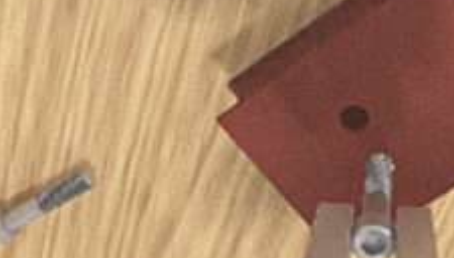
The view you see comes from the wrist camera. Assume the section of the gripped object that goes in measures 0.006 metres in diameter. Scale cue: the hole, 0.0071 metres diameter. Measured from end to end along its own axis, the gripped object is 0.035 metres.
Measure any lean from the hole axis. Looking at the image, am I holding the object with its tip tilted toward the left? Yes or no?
No

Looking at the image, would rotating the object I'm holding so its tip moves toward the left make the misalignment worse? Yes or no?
No

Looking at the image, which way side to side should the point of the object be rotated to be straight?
Left

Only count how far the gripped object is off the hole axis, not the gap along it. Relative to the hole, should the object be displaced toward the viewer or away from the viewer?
Toward the viewer

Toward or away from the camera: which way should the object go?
Toward the camera

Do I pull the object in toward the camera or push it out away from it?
Pull it in toward the camera, 9.9 mm.

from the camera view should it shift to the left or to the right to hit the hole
to the left

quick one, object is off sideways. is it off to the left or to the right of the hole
to the right
